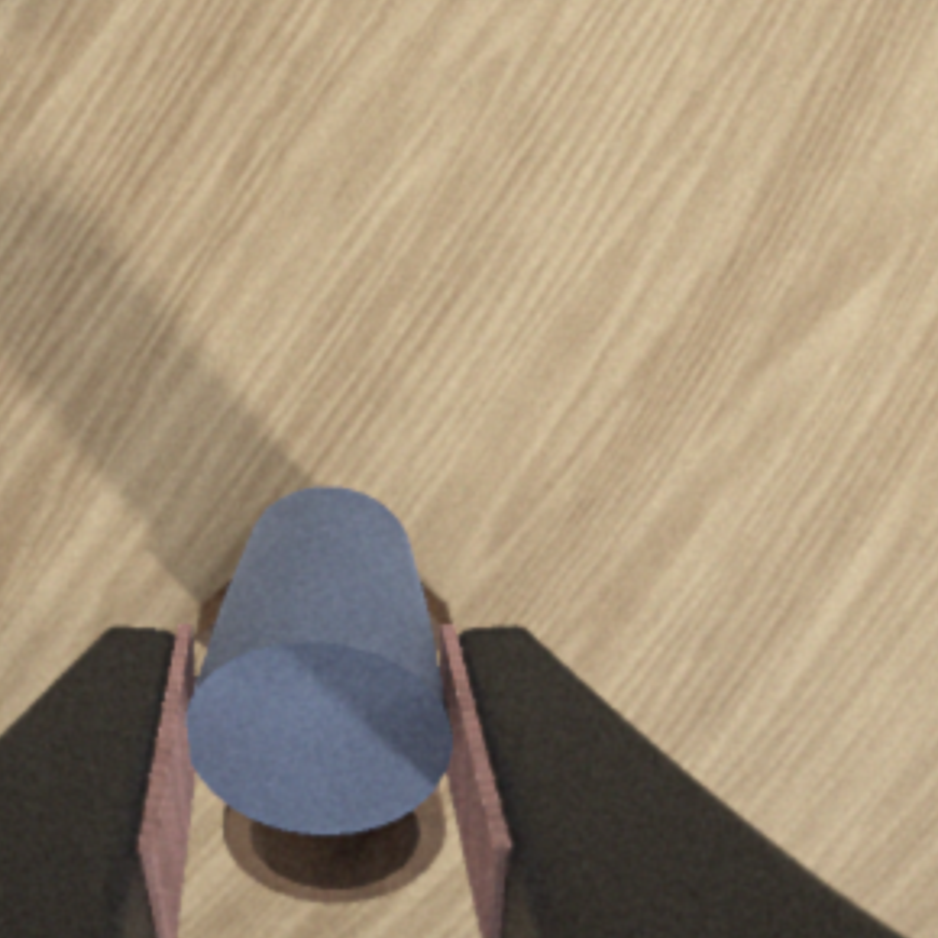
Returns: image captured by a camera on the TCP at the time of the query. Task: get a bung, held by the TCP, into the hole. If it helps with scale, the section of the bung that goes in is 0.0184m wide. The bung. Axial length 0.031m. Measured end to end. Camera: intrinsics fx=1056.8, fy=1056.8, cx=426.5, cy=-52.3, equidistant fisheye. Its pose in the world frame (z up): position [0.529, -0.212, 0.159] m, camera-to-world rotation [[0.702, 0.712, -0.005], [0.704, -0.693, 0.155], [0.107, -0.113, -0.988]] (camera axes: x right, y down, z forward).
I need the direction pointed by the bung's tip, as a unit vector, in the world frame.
[0.01, 0.06, -1.00]
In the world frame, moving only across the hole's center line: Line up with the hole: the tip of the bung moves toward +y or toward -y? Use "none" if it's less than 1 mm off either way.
-y
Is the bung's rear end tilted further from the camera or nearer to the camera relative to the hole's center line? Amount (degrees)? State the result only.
further, 2.0°
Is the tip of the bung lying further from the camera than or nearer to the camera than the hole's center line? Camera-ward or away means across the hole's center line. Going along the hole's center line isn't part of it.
nearer
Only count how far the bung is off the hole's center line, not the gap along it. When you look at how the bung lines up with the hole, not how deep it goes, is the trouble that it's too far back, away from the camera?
No
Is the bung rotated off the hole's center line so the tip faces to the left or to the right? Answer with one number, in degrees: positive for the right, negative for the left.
+3.1
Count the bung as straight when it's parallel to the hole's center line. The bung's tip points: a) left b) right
b
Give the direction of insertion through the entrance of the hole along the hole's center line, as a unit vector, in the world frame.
[0.00, 0.00, -1.00]
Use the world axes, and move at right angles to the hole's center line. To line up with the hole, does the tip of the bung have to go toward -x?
no
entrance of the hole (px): (335,835)
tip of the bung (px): (329,556)
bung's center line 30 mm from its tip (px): (318,736)
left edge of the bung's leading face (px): (248,555)
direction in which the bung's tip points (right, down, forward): [-0.05, 0.08, 1.00]
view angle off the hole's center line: 41.5°
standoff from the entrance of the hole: 1.8 mm
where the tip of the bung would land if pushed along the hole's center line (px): (329,548)
